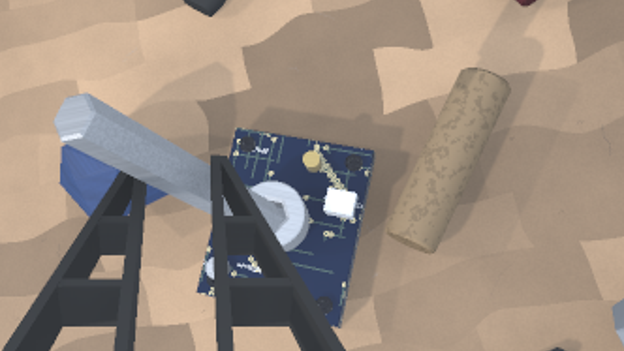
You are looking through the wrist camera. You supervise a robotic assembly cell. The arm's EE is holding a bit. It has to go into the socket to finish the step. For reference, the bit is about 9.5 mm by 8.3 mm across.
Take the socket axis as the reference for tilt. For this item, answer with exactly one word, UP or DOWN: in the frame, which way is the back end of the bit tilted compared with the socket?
UP

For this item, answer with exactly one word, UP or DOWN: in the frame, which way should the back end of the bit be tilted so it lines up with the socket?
DOWN

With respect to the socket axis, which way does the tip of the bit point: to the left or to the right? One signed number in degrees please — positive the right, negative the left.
16

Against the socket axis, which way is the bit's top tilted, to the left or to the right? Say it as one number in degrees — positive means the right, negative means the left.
-16

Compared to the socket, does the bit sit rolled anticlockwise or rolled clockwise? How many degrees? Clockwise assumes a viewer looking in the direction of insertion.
14° anticlockwise

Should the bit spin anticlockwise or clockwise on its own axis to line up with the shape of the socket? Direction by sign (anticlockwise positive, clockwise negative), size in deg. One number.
-14

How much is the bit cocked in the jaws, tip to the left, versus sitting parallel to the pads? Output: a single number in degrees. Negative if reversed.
-32

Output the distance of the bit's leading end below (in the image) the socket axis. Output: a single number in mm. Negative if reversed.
10.2

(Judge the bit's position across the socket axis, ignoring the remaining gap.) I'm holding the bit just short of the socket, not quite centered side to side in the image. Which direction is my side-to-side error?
Rightward.

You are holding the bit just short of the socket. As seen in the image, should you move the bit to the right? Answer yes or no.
No
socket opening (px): [270, 213]
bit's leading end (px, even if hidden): [266, 220]
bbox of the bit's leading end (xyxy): [252, 206, 280, 235]
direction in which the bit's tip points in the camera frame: [0.52, 0.31, 0.80]
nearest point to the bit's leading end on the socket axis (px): [243, 182]
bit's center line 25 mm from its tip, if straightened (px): [247, 200]
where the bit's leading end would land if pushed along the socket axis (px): [290, 245]
